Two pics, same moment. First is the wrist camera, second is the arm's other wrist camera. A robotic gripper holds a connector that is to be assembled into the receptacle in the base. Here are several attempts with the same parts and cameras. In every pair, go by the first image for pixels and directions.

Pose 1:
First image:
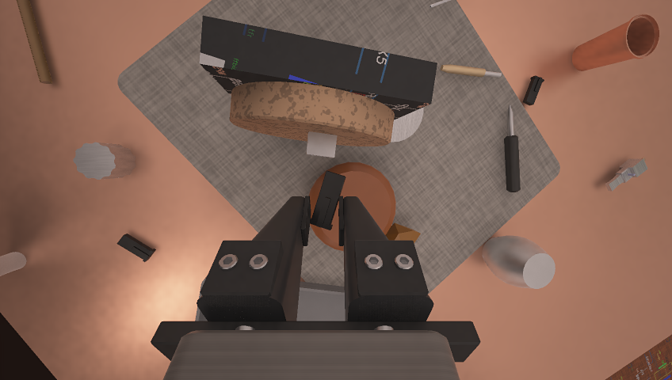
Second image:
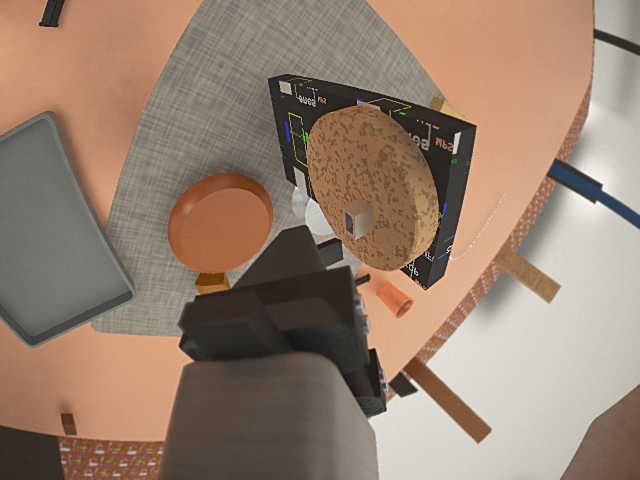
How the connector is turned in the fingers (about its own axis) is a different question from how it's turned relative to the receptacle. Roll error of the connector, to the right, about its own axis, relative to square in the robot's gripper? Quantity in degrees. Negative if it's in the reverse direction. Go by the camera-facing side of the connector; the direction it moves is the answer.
-6
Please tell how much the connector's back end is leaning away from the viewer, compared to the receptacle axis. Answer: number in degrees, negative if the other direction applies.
-3
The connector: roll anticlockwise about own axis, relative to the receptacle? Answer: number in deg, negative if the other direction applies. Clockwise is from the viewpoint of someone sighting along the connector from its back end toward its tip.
16
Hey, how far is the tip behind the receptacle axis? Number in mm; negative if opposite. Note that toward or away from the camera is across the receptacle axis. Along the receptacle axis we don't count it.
-0.9
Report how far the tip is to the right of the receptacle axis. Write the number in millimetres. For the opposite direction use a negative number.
8.3

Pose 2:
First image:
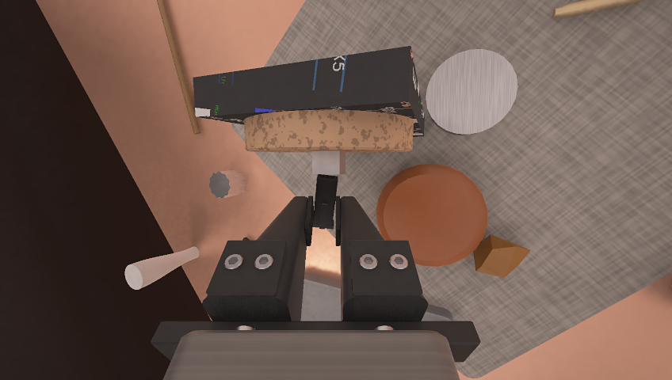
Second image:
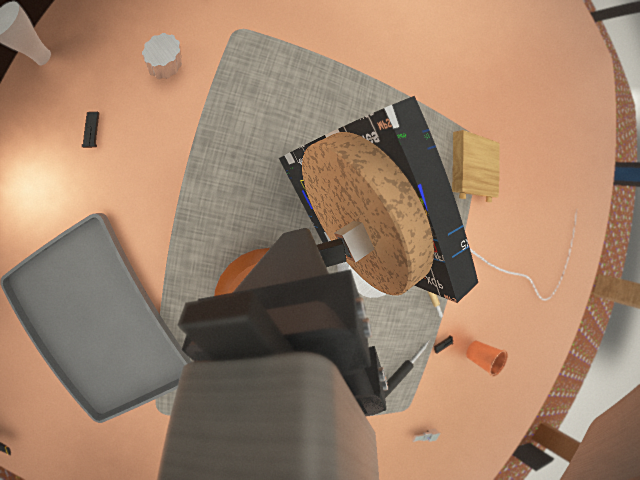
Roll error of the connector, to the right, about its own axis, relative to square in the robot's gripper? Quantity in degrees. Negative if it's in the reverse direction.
-1
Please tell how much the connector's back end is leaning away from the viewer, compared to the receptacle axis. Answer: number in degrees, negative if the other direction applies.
19
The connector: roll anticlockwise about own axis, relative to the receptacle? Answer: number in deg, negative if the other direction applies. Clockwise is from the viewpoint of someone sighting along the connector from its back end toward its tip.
-21
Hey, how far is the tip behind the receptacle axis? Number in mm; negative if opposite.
-1.5
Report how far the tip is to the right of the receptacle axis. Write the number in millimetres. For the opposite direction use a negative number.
-0.6

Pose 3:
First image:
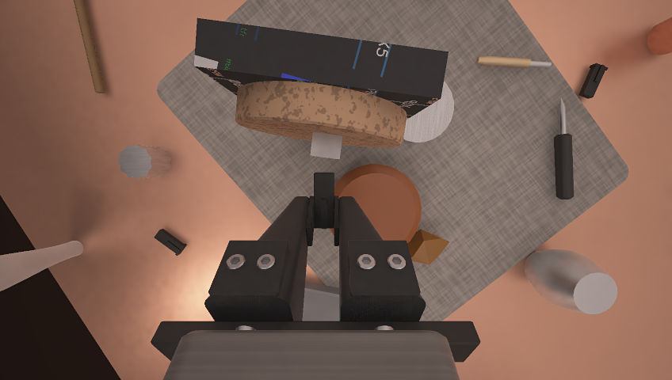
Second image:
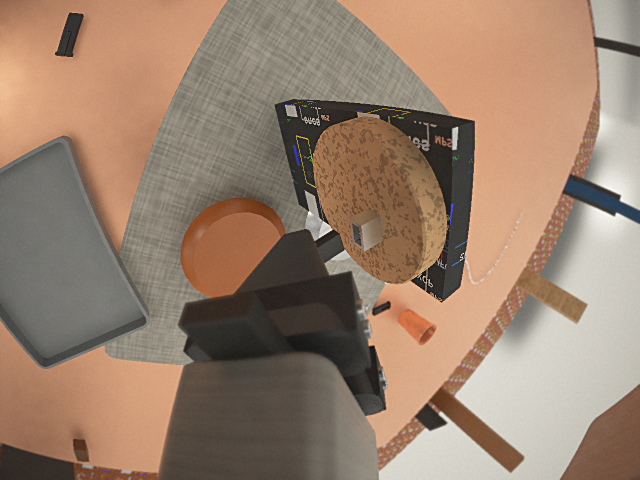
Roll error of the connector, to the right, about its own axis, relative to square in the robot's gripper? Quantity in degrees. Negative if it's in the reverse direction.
0
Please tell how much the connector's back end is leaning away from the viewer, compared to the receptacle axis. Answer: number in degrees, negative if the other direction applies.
1
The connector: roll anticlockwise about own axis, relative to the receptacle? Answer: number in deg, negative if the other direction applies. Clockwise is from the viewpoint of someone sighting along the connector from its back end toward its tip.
0
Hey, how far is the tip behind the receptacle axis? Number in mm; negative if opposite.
2.9
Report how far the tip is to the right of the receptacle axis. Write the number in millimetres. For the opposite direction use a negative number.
0.3

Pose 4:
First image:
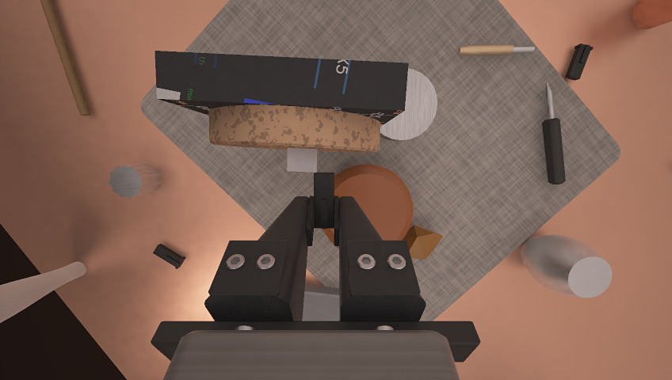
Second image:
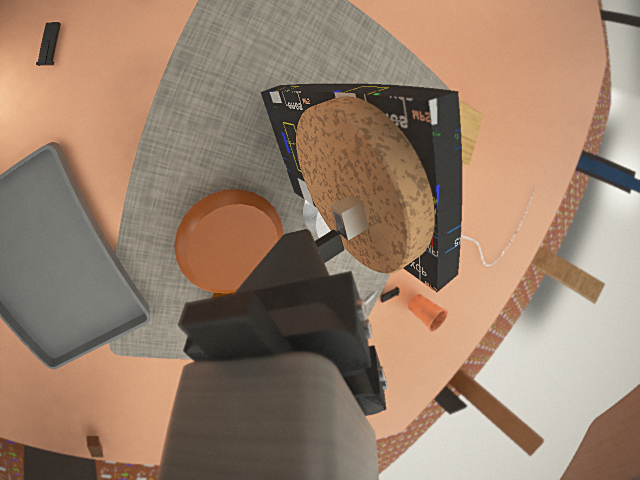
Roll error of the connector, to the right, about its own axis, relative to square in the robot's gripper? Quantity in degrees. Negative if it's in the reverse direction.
0
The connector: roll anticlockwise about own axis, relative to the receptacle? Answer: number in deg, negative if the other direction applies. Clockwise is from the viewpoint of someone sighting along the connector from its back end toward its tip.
0
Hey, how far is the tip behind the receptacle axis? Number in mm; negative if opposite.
1.9
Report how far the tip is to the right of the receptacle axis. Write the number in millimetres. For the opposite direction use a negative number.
9.3

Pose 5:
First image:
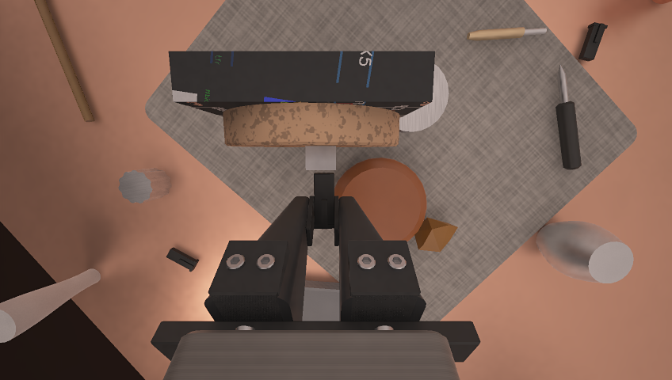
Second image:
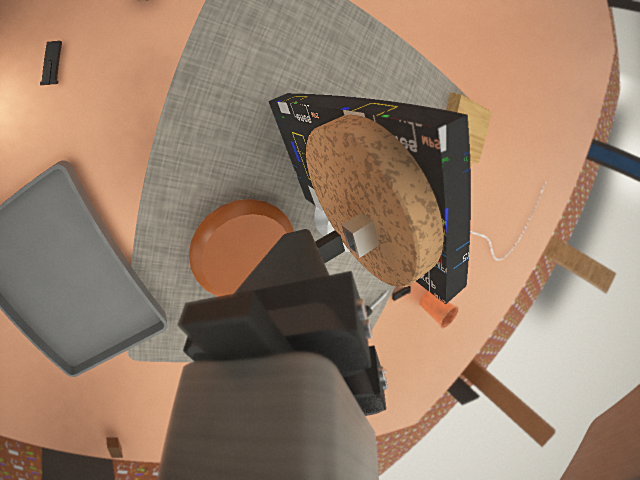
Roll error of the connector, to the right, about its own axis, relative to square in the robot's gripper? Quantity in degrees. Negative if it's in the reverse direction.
2
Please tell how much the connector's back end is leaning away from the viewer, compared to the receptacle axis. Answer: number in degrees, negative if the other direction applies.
2
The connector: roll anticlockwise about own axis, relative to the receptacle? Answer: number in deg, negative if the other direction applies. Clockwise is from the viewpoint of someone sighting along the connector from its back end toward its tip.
-2
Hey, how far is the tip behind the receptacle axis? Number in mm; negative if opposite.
4.7
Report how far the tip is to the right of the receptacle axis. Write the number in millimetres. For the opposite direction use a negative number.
1.1

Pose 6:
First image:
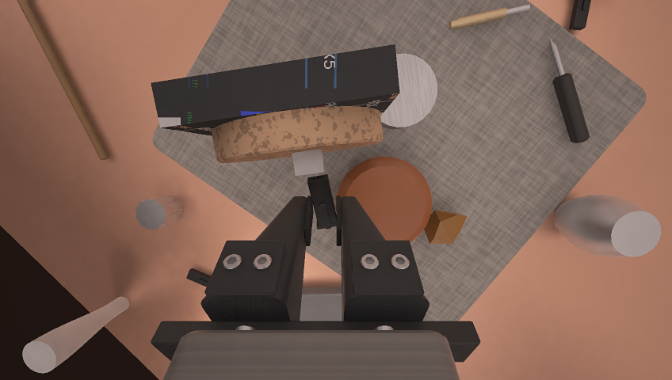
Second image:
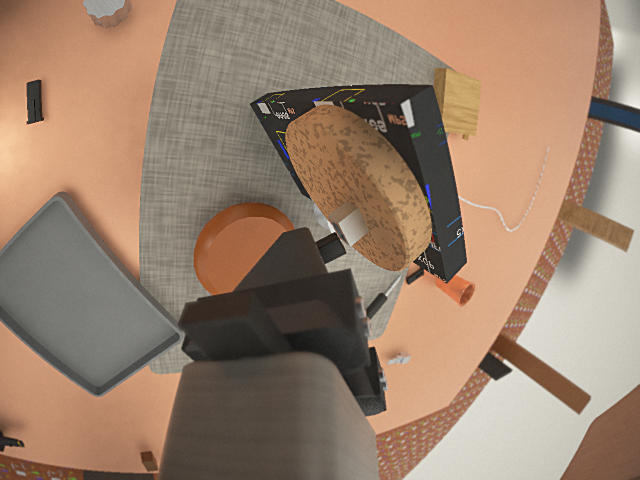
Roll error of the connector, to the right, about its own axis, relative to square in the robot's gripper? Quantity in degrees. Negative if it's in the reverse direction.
3
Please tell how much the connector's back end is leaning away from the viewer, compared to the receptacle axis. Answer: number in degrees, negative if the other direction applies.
21
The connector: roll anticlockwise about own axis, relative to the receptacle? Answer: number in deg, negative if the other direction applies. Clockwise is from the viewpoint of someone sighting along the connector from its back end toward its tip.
-2
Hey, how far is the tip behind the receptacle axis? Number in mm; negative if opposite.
-2.9
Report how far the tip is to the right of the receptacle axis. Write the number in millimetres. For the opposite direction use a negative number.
2.5
